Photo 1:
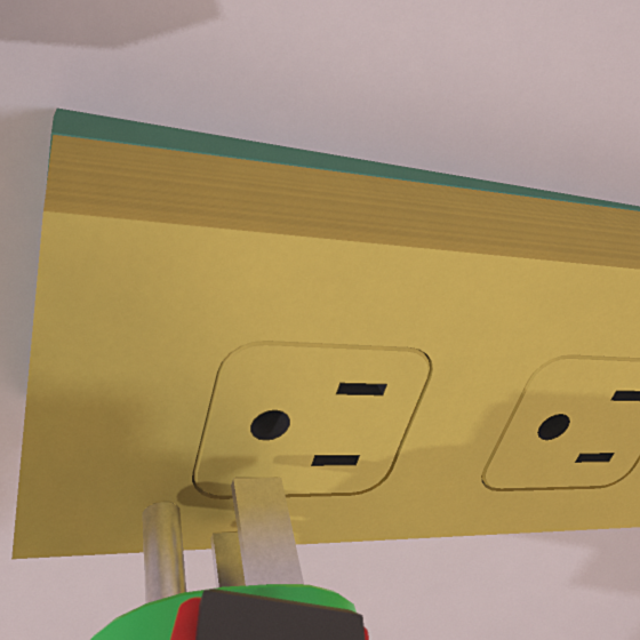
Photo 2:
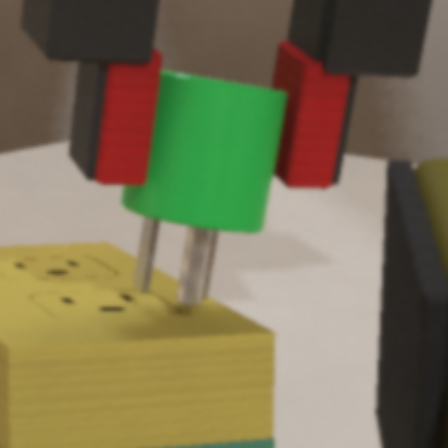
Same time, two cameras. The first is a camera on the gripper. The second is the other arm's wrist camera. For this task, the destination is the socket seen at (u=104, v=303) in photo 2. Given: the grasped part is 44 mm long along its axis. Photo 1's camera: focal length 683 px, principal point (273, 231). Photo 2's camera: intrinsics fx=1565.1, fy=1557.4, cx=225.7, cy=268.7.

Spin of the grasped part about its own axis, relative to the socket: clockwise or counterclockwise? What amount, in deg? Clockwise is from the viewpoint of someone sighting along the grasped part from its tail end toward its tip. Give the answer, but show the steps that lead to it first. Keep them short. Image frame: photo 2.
Across its tip, its midline runs from (144, 295) to (210, 302)
Matched to the socket, that would run from (144, 295) to (210, 302)
So it's rolled about 0°
Answer: 0°

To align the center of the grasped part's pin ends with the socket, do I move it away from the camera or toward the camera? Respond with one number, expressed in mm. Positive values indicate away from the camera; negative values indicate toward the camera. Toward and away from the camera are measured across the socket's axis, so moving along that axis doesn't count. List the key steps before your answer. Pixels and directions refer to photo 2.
Photo 2: tip at (177, 299), socket at (104, 303)
Photo 1: tip at (206, 507), socket at (312, 425)
Let g be the gap along the axis, d the offset away from photo 2's camera, and s the offset to the right in photo 2
s ≈ 14.9 mm
In photo 2 it looks 1.0 mm out along the axis: 0.98 g + 0.19 d = 1.0
In photo 1 it looks -16.7 mm across the axis (right is positive): 0.68 d - 0.74 s = -16.7
Solving: g = 2.6 mm, d = -8.3 mm
Answer: +8.3

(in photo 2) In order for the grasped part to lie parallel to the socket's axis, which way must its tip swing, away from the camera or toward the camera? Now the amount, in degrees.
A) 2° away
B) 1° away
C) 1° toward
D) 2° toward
A
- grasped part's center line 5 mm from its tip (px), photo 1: (210, 544)
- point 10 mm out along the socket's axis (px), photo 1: (335, 486)
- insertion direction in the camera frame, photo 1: [-0.23, -0.48, 0.85]
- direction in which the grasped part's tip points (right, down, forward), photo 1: [-0.18, -0.61, 0.77]
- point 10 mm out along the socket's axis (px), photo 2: (104, 255)
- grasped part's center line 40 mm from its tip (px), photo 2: (210, 102)
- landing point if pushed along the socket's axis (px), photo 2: (177, 312)
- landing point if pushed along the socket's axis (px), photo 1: (203, 491)

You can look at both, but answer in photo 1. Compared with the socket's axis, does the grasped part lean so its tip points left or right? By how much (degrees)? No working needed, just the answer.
right, 4°

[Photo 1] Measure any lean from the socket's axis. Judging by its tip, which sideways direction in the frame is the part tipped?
Right

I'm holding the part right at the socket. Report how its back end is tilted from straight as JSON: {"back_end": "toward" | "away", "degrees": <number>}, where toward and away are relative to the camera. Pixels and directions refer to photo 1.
{"back_end": "away", "degrees": 8}

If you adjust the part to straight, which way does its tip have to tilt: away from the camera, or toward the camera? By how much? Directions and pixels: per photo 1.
Away from the camera, 8 degrees
